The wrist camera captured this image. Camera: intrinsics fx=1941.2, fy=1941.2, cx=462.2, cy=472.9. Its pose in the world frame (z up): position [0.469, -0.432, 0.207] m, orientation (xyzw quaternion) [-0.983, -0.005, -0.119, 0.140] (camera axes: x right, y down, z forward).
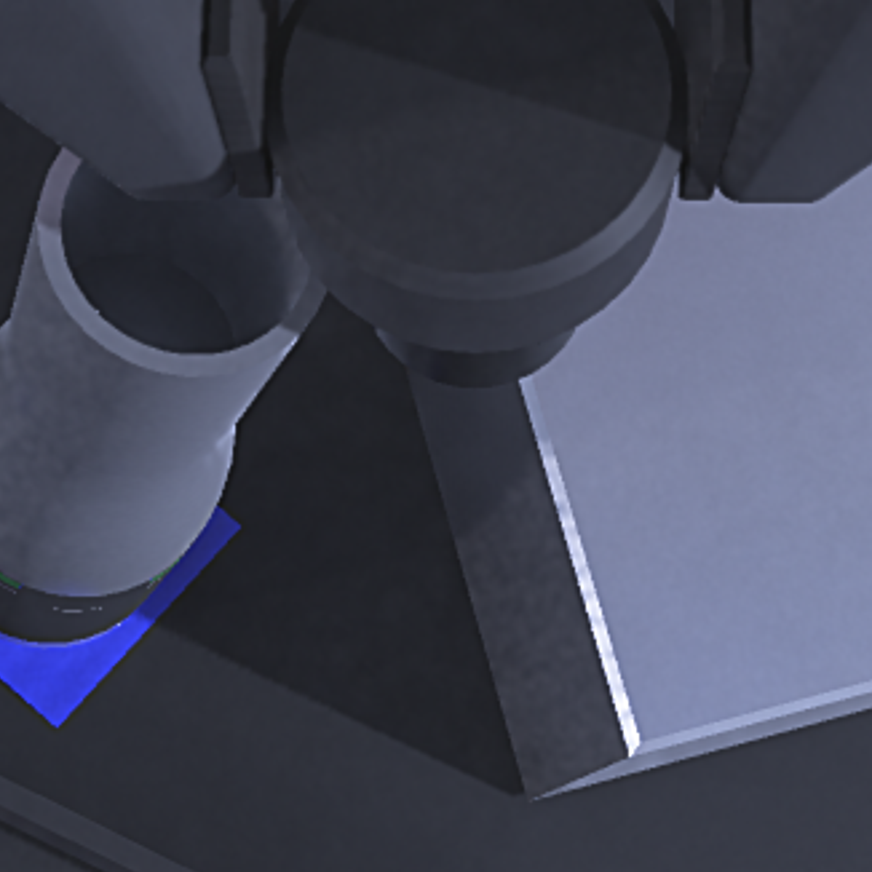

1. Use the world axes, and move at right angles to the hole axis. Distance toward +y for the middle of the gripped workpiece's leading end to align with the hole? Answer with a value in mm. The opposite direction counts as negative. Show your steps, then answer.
Move to the right ≈ -17.5 mm, along [1.00, -0.01, -0.06]
Move toward the bottom of the picture ≈ -2.4 mm, along [-0.01, -1.00, -0.05]
y: -17.5 × -0.01 + -2.4 × -1.0 = 2.6 mm
=> 2.6

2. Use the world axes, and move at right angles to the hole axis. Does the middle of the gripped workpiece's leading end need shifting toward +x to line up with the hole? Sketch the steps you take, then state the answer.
Move to the right ≈ -17.5 mm, along [1.00, -0.01, -0.06]
Move toward the bottom of the picture ≈ -2.4 mm, along [-0.01, -1.00, -0.05]
x: -17.5 × 1.0 + -2.4 × -0.01 = -17.5 mm
=> no

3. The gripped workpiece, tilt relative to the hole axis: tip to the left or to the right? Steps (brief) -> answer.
Tip at (475, 280)
20 mm back along its center line: (476, 152)
If it were straight, that would be at (587, 161)
The difference has a component of 106.5 px to the left
At about 18.02 px/mm, that's 106.5 / 18.02 = 5.9 mm
Its rear end leans asin(5.9 / 20) = 17° that way, so its tip points to the right
=> right

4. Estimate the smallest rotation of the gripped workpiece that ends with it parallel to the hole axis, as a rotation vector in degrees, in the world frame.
[1, 17, 1]

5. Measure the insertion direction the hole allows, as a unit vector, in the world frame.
[-0.06, 0.05, -1.00]

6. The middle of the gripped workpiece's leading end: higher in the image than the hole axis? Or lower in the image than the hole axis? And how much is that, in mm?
lower, 2.4 mm

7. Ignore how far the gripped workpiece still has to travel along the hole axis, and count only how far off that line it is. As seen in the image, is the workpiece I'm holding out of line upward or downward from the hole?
downward

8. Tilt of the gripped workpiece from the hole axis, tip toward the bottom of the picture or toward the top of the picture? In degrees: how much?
0°
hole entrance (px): (189, 233)
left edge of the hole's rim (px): (60, 220)
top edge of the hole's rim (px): (193, 115)
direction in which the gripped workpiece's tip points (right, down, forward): [0.00, 0.24, 0.97]
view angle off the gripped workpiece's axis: 20°
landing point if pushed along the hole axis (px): (459, 297)
